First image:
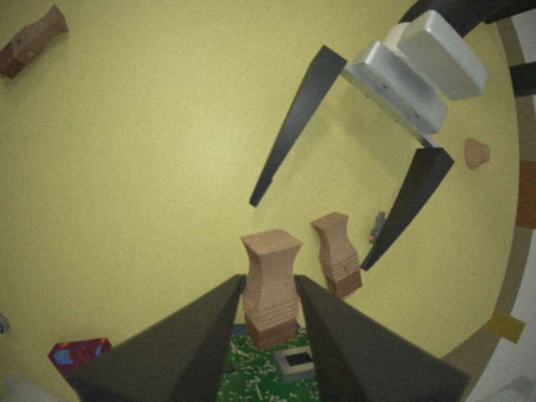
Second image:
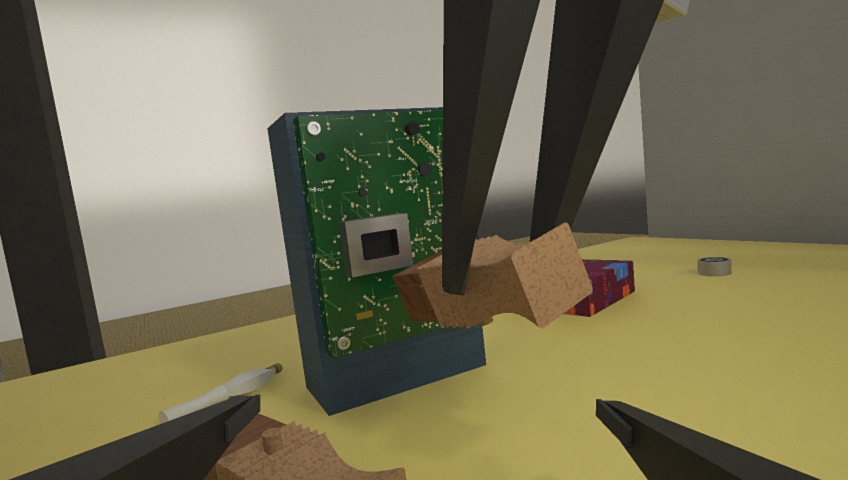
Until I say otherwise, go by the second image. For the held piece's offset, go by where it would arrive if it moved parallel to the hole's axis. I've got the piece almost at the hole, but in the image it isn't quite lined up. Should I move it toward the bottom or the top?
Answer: top

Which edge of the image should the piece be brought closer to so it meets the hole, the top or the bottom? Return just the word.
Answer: top

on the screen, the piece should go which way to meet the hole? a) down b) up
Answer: b

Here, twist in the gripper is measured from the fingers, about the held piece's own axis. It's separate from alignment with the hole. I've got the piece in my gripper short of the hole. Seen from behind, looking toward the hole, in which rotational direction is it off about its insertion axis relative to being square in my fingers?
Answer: Counter-clockwise

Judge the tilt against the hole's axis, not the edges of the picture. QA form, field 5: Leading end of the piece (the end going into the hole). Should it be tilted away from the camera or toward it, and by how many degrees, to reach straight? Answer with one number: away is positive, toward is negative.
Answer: 2.0°

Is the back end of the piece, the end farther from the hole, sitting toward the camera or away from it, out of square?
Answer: Away from it

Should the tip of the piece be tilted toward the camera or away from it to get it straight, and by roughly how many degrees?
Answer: Away from the camera, 2.0°

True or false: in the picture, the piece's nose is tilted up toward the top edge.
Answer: False

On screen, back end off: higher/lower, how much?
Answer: Higher, 10.5°

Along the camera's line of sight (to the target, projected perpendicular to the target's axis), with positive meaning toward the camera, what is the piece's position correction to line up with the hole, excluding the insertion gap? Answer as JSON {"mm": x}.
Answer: {"mm": 20}

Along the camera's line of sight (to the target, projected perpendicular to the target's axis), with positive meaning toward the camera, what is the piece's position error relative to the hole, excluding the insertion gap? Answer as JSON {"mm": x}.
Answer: {"mm": -20}

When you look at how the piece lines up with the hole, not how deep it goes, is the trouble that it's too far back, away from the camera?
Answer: Yes

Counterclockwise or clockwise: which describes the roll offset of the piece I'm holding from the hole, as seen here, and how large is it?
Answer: Counterclockwise, 13.5°.

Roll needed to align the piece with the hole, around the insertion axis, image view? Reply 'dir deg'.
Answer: cw 13.5
